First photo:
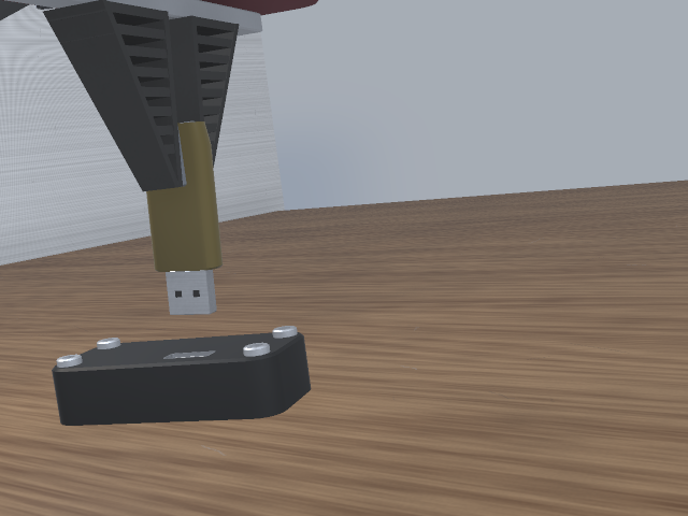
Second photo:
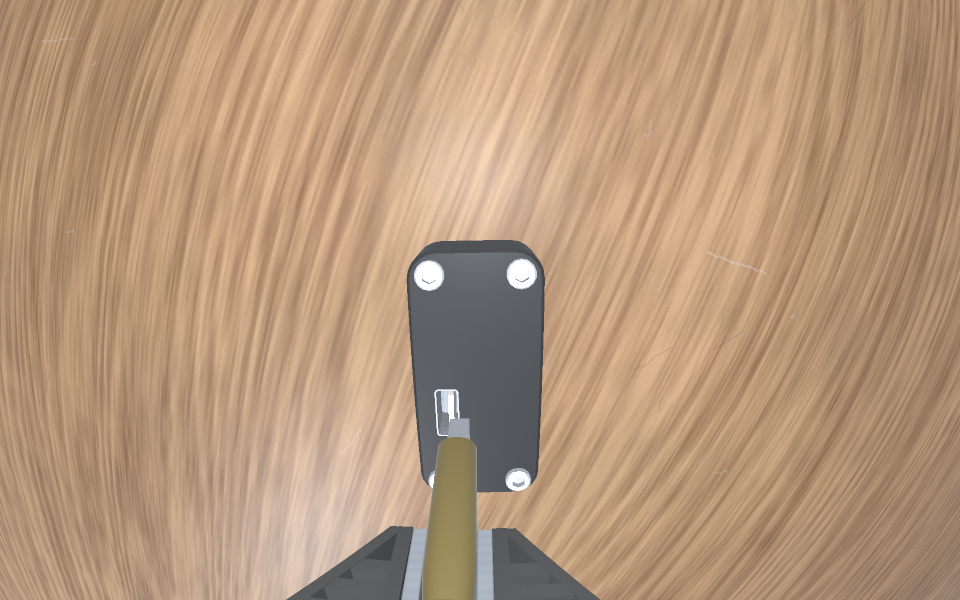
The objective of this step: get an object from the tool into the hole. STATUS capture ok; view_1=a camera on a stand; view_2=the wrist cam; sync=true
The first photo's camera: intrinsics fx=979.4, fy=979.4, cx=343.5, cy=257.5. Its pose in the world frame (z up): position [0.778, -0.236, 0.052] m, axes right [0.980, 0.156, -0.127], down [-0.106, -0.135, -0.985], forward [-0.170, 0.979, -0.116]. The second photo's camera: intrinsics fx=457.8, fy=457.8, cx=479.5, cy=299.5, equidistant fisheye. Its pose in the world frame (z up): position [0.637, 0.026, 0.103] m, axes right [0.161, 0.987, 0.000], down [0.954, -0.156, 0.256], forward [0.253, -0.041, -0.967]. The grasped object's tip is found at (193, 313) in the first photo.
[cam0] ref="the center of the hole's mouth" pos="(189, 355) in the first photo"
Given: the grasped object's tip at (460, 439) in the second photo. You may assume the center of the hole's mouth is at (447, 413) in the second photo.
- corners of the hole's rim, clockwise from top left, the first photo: (163, 358), (172, 353), (215, 351), (206, 356)
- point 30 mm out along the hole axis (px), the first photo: (172, 243)
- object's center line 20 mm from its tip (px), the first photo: (185, 239)
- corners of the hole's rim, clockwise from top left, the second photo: (435, 390), (456, 390), (458, 434), (438, 434)
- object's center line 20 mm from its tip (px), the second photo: (456, 497)
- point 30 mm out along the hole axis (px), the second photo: (437, 487)
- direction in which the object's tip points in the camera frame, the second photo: [0.00, -0.30, 0.95]
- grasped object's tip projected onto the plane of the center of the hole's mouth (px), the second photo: (461, 417)
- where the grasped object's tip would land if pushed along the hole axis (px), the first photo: (199, 351)
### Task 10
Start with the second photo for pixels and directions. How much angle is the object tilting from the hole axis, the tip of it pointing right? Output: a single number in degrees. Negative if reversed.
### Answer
-0.5
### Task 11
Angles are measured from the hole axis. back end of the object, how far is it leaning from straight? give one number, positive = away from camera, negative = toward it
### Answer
+2.6°
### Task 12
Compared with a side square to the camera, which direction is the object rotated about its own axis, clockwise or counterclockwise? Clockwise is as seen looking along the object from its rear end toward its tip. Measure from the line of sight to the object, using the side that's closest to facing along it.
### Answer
counterclockwise
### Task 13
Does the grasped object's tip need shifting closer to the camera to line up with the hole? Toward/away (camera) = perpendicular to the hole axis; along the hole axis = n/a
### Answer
yes
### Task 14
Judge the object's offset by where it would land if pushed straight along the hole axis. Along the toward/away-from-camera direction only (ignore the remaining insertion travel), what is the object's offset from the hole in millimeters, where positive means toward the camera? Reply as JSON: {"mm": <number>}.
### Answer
{"mm": -0.7}
